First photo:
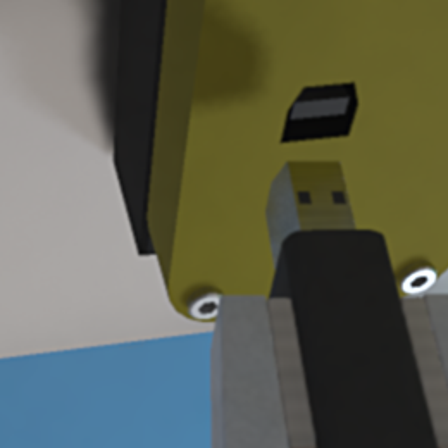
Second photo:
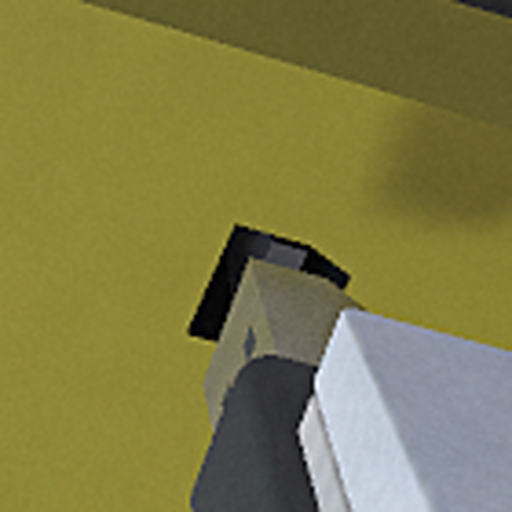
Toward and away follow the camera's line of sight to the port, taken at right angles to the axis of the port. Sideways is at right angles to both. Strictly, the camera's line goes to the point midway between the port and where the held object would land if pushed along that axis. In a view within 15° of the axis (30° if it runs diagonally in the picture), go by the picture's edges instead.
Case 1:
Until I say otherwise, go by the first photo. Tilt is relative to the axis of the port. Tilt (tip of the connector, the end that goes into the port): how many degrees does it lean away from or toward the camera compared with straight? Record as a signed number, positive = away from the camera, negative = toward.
5°
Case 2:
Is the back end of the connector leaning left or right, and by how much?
Left, 7°
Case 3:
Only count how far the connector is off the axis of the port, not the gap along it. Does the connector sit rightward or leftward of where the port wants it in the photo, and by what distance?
Leftward, 4.5 mm
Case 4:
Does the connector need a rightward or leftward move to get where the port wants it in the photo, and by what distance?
Rightward, 4.5 mm
